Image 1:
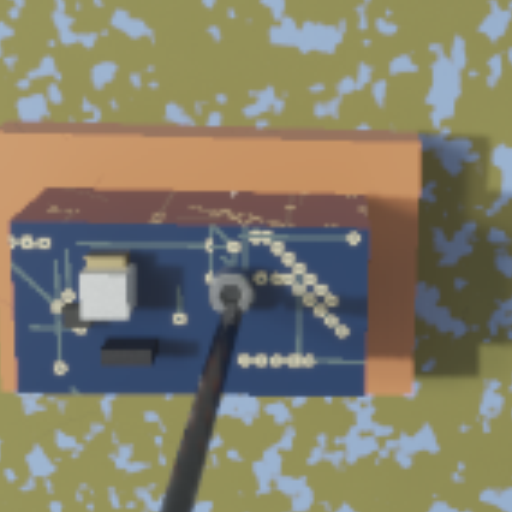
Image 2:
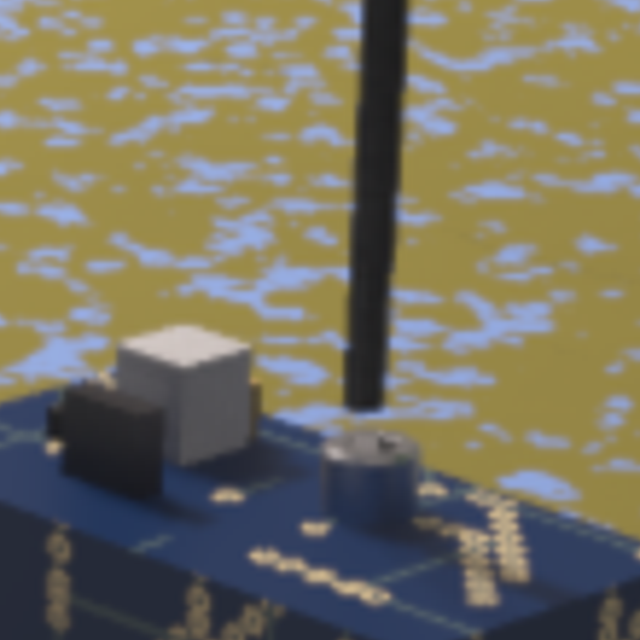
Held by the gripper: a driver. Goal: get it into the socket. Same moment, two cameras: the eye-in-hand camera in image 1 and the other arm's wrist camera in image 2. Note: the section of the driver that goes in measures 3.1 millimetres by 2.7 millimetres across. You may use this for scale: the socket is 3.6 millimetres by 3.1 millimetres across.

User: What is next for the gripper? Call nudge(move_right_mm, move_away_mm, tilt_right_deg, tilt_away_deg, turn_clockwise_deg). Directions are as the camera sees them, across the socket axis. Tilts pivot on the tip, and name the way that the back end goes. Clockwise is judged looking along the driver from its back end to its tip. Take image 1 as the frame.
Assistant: nudge(-0.8, -1.3, 0, 0, 2)
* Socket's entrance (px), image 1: (230, 295)
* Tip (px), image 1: (232, 311)
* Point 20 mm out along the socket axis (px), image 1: (217, 340)
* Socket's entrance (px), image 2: (372, 442)
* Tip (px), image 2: (364, 408)
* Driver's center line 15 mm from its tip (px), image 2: (376, 181)
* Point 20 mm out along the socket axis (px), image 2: (389, 141)
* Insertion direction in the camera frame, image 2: [-0.01, 0.89, 0.45]
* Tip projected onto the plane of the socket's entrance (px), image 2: (361, 448)
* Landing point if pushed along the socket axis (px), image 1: (234, 305)
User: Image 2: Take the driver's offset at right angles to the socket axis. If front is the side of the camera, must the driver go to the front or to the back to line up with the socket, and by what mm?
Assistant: To the back, 1.4 mm.
